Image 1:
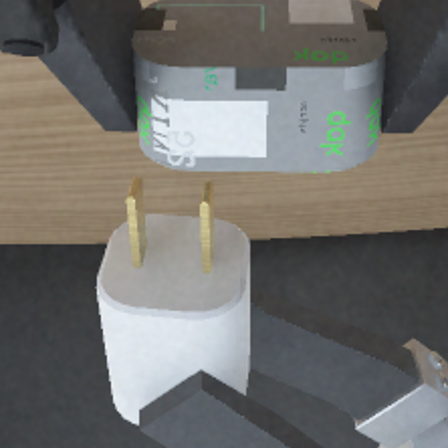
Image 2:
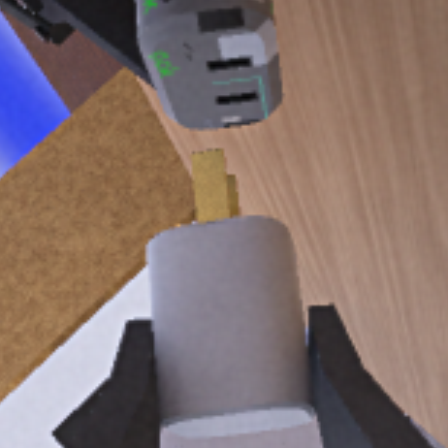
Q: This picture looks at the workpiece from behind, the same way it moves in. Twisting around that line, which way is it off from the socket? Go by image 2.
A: Counterclockwise.
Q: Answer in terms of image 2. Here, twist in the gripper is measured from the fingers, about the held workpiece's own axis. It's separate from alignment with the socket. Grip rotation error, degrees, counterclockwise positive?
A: +9.8°
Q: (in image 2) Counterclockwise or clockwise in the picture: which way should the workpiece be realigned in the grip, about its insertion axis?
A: clockwise
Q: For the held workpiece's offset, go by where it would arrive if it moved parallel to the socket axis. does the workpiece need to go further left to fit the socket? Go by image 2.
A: no
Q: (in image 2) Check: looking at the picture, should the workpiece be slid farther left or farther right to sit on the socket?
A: Farther right
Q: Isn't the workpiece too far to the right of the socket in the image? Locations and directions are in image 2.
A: No
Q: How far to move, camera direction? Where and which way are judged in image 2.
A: 15.8 mm toward the camera.
